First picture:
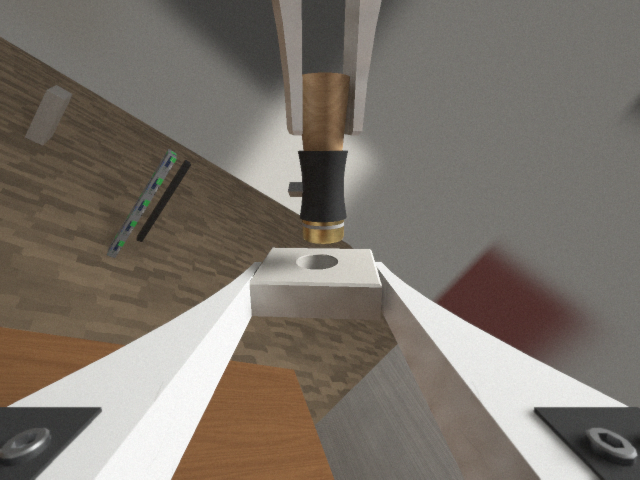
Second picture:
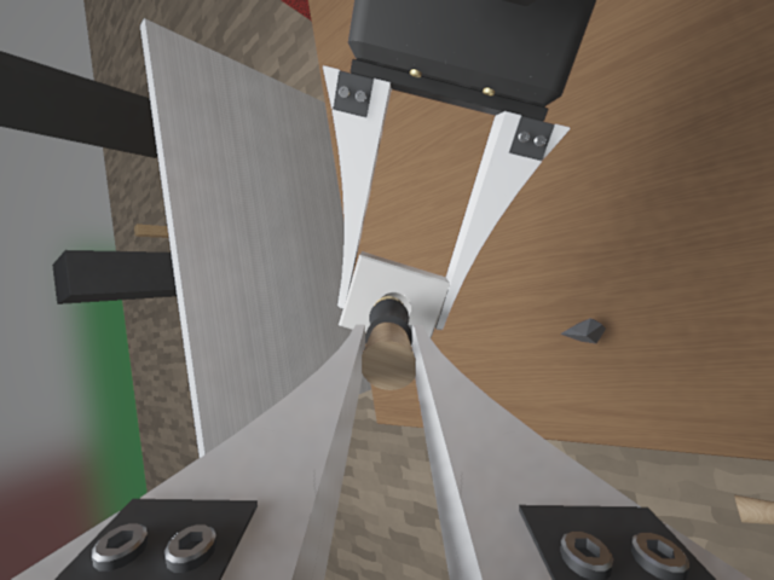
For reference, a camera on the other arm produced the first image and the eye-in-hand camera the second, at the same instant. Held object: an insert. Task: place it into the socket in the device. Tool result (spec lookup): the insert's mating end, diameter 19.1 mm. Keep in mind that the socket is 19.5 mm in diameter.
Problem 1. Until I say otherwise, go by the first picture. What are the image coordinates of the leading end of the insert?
(323, 237)
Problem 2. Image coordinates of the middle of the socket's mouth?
(317, 261)
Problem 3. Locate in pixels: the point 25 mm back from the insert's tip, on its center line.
(323, 183)
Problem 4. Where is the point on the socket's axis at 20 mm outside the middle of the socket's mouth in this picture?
(316, 220)
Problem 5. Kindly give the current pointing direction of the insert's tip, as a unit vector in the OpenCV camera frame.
[0.01, 0.95, 0.31]
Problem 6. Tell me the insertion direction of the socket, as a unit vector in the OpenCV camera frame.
[0.01, 0.95, 0.31]
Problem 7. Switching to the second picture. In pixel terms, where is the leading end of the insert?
(389, 312)
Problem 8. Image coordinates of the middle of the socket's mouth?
(393, 308)
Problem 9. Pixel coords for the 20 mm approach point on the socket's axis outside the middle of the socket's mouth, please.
(394, 319)
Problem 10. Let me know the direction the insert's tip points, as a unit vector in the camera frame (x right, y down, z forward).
[0.02, -0.25, 0.97]
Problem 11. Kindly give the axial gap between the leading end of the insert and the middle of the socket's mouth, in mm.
12
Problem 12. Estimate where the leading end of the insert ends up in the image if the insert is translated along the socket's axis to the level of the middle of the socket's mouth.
(389, 306)
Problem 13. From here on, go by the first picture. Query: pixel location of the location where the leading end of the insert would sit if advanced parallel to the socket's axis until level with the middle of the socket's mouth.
(323, 261)
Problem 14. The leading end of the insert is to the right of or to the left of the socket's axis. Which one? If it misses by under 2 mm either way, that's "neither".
Right
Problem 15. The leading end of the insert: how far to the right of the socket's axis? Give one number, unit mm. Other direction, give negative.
3
